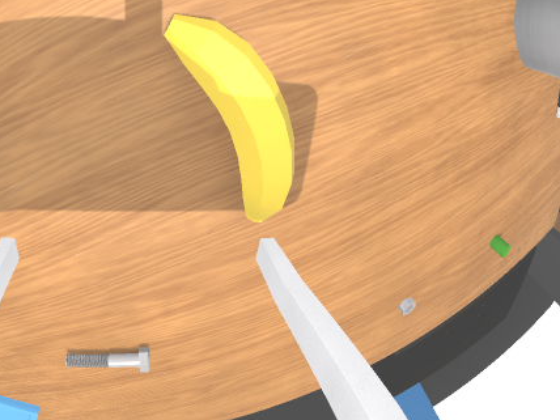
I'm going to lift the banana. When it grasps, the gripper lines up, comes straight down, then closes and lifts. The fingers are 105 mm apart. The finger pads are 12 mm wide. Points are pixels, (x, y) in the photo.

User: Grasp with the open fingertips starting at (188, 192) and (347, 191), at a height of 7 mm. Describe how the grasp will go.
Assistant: It's held firmly, and lifts cleanly.
